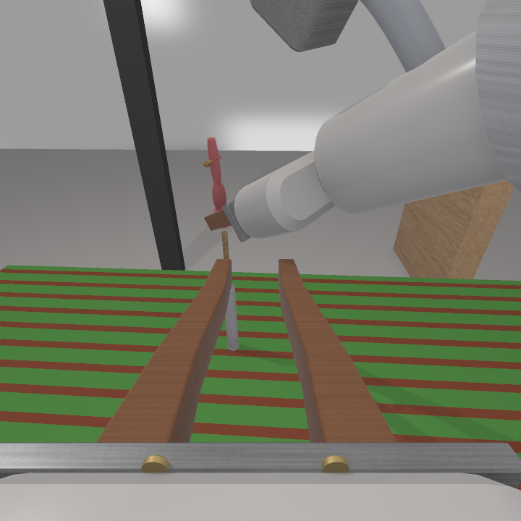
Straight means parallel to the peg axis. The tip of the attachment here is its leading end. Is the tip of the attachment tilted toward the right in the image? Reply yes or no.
yes

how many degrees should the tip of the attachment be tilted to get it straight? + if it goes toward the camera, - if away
+10°
